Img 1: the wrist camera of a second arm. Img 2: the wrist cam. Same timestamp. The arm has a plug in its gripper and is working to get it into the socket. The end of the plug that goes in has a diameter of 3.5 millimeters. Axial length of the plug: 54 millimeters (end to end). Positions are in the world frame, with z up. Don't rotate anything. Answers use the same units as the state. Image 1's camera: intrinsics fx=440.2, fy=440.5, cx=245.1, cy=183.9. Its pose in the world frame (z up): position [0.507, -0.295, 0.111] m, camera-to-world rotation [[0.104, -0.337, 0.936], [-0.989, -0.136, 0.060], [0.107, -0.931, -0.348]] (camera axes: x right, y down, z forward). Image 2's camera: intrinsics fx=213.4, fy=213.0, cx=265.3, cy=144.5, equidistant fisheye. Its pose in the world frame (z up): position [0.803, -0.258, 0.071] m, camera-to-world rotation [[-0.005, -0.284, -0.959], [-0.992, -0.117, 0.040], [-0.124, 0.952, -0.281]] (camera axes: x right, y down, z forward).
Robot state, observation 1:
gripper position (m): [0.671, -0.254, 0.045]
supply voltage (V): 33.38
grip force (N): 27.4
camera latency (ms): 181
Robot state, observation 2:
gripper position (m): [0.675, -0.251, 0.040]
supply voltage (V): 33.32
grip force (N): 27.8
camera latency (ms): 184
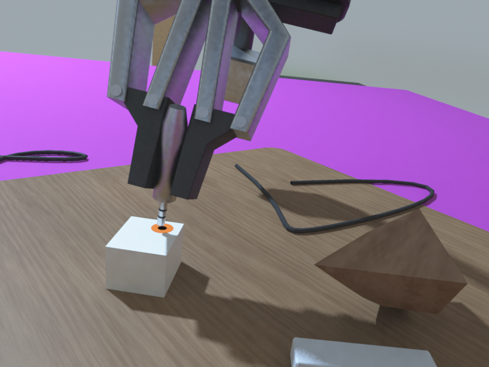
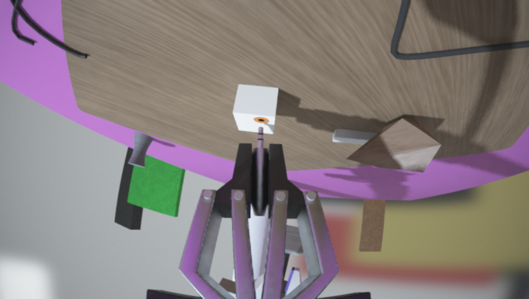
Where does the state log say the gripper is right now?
[0.675, -0.251, 0.040]
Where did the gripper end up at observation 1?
[0.671, -0.254, 0.045]
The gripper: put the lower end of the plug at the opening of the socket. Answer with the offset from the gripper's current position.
[0.003, 0.000, -0.003]
